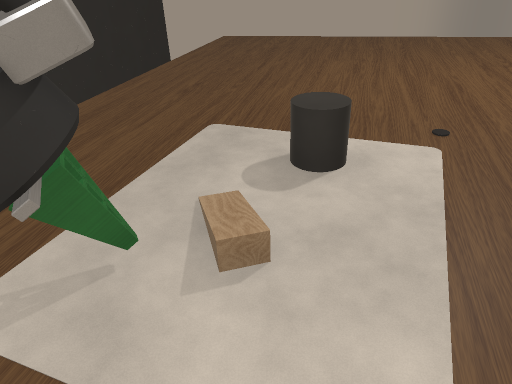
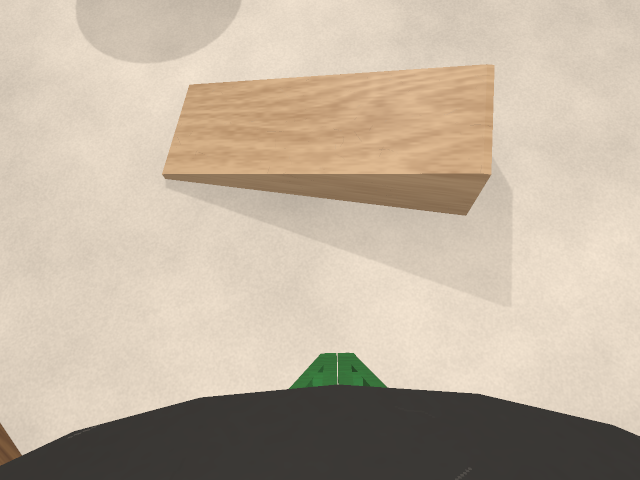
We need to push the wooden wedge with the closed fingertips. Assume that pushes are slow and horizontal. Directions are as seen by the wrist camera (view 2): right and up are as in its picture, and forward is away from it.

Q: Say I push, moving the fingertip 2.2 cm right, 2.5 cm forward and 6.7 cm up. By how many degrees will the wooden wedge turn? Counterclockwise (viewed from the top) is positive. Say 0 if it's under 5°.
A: 27

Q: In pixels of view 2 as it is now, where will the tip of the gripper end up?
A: (409, 115)

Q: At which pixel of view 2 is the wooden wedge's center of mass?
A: (359, 138)

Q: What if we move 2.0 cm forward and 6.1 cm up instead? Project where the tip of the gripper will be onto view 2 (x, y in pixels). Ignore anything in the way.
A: (334, 134)

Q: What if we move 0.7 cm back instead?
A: (338, 380)
